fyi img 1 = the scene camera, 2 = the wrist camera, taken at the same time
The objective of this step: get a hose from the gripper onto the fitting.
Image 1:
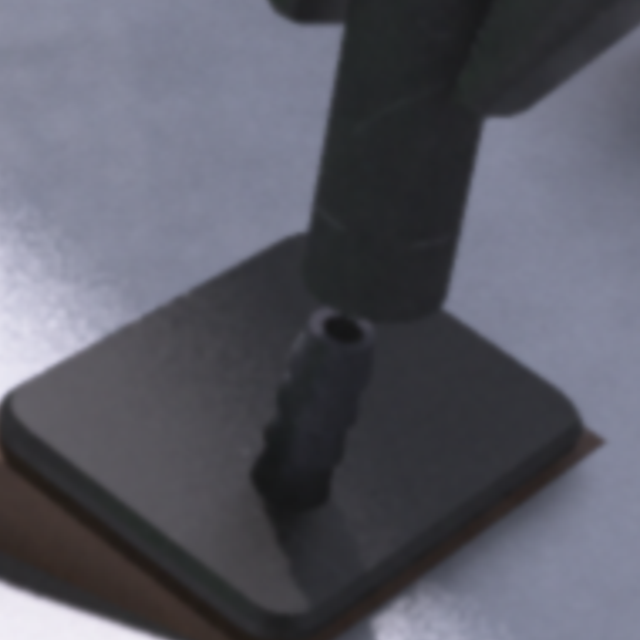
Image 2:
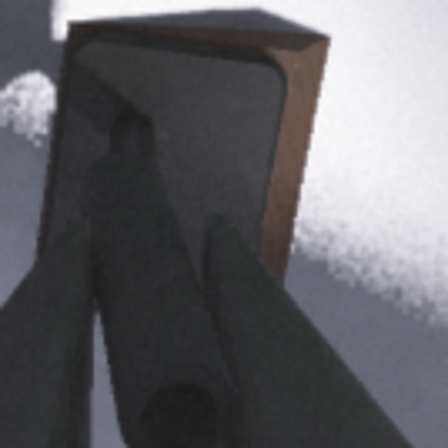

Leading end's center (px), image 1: [374, 284]
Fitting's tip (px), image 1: [342, 329]
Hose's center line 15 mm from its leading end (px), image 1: [409, 100]
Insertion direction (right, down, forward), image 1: [-0.25, 0.77, 0.58]
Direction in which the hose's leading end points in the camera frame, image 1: [-0.14, 0.83, 0.54]
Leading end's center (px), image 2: [121, 191]
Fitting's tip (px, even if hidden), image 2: [132, 176]
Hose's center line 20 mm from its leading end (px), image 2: [141, 269]
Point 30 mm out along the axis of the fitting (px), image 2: [128, 294]
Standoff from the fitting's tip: 5.1 mm
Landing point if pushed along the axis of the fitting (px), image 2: [122, 174]
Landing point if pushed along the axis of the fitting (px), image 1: [354, 338]
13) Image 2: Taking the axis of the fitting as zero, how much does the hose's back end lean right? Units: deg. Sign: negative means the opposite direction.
7
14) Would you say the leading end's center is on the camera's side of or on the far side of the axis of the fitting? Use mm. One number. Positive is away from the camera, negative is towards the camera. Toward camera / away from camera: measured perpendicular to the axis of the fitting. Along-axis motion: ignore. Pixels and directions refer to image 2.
-0.2
